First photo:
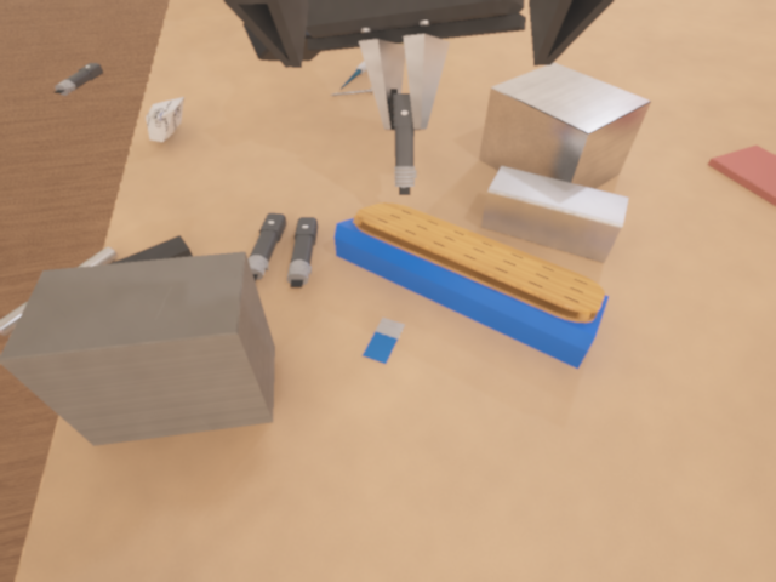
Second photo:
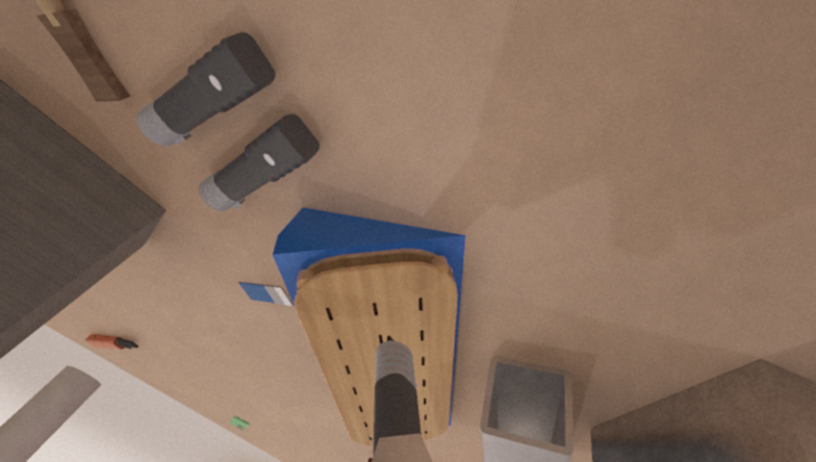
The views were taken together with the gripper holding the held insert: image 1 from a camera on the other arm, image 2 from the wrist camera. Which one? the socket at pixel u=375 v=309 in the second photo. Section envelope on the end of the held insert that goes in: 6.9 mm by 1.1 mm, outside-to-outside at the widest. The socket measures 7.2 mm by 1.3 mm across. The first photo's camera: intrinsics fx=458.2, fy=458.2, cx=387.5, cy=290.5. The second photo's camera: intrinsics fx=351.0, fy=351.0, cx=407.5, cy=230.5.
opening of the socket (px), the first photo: (395, 216)
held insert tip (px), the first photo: (404, 195)
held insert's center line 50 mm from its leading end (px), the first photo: (404, 104)
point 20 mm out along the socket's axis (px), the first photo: (403, 184)
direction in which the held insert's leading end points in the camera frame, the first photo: [0.02, 0.93, 0.36]
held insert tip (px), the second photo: (394, 342)
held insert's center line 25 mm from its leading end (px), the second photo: (397, 419)
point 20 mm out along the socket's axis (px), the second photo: (376, 367)
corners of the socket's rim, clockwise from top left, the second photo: (372, 302), (376, 302), (378, 315), (374, 315)
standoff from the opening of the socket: 12.7 mm
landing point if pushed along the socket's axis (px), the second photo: (391, 307)
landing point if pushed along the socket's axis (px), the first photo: (399, 215)

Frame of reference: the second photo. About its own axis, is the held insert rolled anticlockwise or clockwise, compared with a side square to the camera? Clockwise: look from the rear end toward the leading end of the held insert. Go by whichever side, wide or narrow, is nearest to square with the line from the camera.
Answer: anticlockwise

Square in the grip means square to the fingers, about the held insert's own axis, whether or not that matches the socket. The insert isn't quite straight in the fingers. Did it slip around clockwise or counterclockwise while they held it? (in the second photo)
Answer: It slipped around counterclockwise, 29 degrees.

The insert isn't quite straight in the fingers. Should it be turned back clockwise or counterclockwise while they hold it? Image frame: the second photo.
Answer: It should be turned back clockwise, 29 degrees.

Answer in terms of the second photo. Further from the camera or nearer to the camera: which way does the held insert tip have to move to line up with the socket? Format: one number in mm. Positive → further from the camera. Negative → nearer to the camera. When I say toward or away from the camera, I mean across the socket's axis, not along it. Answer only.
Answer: 0.2

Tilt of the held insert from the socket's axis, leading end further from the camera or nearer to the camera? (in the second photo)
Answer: further

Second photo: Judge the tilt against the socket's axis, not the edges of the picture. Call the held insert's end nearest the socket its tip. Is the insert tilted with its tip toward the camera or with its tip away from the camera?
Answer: It's tilted 15° with its tip away from the camera.

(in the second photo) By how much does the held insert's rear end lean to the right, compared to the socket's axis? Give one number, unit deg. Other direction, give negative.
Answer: -2

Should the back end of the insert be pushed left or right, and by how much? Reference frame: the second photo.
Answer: Right, 2°

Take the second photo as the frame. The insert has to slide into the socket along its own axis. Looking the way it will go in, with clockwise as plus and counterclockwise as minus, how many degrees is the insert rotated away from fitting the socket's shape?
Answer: -29°
